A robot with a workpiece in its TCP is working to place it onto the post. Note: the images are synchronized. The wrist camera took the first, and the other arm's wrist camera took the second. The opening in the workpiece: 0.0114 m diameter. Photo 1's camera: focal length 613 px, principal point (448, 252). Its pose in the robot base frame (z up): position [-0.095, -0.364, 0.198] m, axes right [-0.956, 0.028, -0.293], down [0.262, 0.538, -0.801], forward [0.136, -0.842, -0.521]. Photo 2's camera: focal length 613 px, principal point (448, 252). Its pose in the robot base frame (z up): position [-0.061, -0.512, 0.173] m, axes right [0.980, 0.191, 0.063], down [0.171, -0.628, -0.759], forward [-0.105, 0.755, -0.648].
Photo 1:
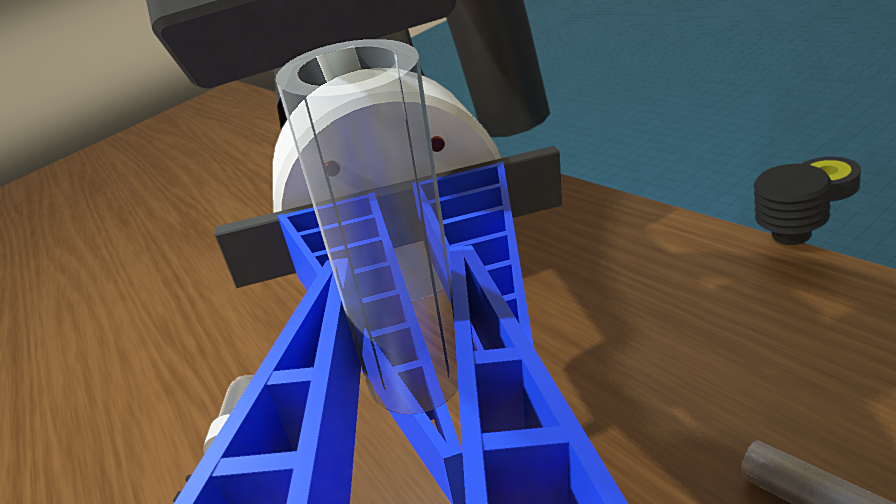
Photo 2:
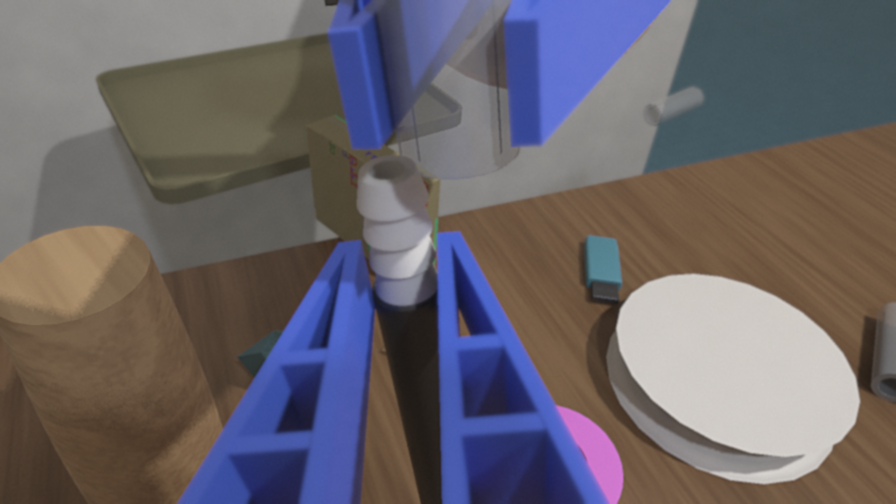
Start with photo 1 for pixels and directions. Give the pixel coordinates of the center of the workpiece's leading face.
(415, 374)

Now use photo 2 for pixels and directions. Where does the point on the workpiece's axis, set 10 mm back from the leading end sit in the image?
(453, 81)

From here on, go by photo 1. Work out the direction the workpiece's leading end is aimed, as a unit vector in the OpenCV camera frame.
[0.11, 0.78, 0.61]

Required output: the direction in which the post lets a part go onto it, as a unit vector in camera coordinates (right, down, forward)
[0.14, 0.83, 0.54]

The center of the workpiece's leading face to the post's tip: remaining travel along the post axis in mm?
4.4 mm

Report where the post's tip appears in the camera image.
(489, 395)

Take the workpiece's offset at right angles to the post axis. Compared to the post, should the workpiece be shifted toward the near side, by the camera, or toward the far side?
Toward the near side, 3.5 mm.

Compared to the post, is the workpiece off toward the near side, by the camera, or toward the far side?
Toward the far side, 3.5 mm.

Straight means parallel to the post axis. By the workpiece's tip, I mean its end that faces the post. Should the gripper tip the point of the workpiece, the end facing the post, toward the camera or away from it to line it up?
Toward the camera

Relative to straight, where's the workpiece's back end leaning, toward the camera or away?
It's leaning toward the camera.

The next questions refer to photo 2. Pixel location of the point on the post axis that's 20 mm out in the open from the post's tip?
(363, 35)

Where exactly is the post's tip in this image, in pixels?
(387, 170)

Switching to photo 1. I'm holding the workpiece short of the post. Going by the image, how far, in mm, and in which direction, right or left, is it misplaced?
11.4 mm, left

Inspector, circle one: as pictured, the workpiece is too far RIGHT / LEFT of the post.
Left

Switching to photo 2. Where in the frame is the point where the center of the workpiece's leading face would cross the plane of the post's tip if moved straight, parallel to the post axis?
(462, 180)

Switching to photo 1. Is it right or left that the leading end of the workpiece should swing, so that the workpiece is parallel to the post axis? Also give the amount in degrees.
1° right

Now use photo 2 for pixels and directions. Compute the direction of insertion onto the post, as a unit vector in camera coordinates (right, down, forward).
[0.09, 0.78, 0.62]

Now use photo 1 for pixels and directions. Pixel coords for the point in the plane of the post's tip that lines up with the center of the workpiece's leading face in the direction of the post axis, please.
(419, 393)

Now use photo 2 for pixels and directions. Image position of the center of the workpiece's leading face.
(460, 153)
